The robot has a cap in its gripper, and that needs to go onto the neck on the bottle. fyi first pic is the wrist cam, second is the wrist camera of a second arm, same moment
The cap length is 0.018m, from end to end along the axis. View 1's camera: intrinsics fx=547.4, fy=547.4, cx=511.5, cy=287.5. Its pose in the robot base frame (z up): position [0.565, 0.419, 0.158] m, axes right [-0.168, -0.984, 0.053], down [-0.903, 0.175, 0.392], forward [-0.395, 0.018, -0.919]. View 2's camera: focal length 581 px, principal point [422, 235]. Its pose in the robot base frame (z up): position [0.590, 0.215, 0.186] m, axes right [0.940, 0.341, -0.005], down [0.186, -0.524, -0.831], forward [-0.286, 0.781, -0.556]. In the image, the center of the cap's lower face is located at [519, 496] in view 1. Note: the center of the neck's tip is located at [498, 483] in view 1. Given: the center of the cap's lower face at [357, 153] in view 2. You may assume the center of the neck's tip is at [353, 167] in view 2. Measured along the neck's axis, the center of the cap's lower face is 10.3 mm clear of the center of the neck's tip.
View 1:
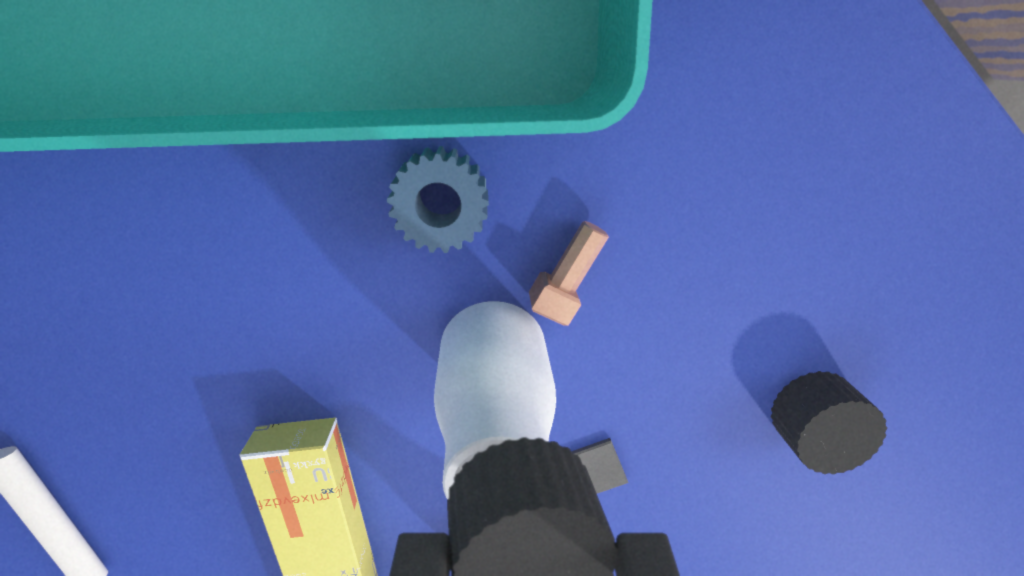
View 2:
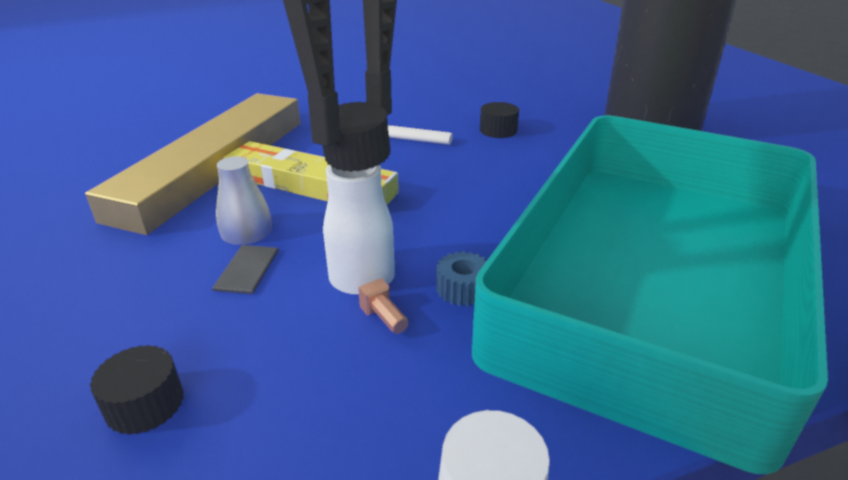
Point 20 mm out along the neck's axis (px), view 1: [502, 558]
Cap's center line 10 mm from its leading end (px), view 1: [528, 535]
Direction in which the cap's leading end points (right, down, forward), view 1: [-0.15, -0.39, 0.91]
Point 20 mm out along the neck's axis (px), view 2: [350, 127]
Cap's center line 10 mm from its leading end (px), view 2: [354, 133]
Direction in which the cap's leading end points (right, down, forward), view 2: [0.06, 0.78, 0.62]
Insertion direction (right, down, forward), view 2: [0.00, 0.83, 0.56]
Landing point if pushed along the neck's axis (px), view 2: [359, 174]
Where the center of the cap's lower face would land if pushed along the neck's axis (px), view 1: [516, 462]
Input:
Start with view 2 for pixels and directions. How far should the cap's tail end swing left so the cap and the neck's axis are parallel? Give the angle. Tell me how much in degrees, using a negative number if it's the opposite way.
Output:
-4
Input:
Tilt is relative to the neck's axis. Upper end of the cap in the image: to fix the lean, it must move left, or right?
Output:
right
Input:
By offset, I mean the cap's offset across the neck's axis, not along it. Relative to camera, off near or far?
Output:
Near
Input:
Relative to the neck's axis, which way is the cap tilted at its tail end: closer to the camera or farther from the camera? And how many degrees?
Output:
4° closer
